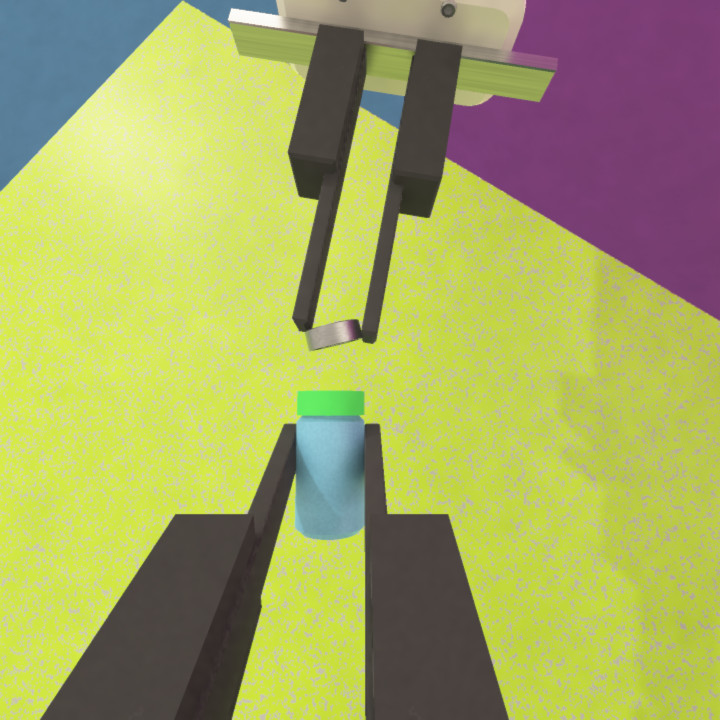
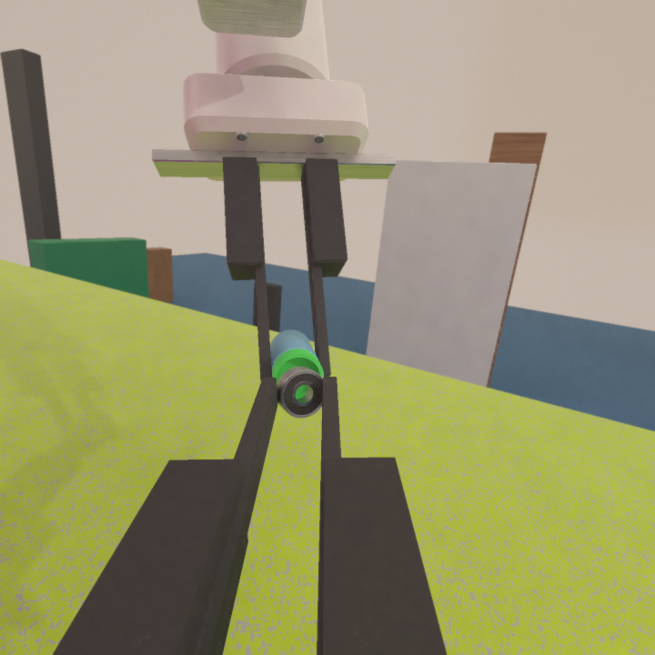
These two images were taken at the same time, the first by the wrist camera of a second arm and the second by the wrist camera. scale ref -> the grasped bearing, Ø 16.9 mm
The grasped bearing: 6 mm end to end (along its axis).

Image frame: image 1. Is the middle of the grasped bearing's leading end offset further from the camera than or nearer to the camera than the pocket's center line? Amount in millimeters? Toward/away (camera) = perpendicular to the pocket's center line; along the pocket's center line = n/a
Nearer, 1 mm
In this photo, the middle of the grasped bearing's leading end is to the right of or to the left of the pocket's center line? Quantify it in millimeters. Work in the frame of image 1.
Right, 1 mm
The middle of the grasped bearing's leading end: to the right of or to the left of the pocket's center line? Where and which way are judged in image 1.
Right
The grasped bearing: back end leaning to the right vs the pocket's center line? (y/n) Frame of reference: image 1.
No
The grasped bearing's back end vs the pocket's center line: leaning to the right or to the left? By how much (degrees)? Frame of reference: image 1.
Left, 14.3 deg
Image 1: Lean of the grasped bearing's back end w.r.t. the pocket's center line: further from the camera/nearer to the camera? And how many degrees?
Nearer, 6.0 deg
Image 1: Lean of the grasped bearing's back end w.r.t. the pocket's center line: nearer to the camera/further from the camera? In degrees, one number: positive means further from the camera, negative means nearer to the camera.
-6.0
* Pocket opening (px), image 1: x=331, y=391
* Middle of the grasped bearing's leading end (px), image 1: x=336, y=344
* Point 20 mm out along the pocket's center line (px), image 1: x=331, y=326
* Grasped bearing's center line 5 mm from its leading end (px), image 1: x=332, y=328
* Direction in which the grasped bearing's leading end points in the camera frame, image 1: [0.24, 0.97, 0.00]
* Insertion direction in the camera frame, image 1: [0.00, 0.99, -0.13]
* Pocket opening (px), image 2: x=298, y=378
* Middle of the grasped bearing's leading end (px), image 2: x=298, y=389
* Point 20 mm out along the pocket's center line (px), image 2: x=304, y=399
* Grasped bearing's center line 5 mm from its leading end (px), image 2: x=303, y=393
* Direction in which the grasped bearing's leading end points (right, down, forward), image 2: [-0.41, -0.08, 0.91]
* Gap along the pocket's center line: 14 mm
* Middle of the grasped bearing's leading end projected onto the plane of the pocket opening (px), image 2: x=294, y=375
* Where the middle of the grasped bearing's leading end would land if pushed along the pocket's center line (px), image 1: x=335, y=391
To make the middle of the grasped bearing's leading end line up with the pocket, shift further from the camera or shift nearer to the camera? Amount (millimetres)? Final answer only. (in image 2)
Further, 2 mm
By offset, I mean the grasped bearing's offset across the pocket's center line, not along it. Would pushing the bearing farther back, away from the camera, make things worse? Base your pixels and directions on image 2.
No
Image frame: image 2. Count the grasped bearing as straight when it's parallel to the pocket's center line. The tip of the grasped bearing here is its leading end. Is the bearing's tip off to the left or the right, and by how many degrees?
The left, 15.0°
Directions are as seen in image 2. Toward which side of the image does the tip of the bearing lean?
Left
